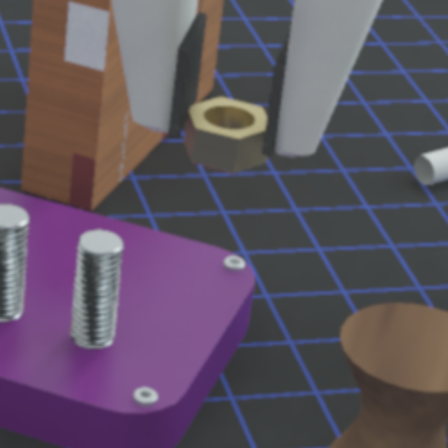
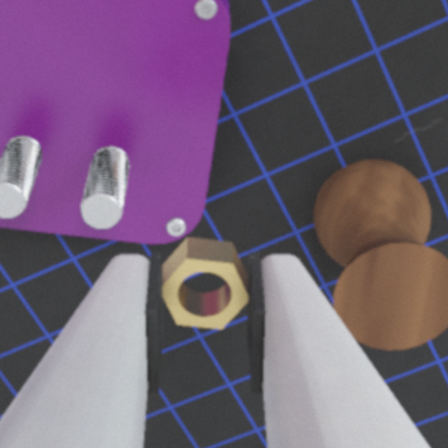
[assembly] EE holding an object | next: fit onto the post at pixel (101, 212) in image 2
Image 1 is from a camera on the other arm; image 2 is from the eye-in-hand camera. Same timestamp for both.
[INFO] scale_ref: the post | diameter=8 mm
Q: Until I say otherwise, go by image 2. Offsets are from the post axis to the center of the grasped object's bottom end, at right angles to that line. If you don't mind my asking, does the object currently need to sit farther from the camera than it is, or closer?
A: farther

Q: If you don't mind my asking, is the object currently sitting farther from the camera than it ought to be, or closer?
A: closer

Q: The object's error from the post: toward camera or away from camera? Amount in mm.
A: Toward camera, 3.1 mm.

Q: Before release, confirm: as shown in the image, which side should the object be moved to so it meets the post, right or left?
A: Left

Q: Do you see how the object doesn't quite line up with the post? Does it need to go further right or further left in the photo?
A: It needs to go further left.

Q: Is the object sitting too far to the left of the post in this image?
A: No
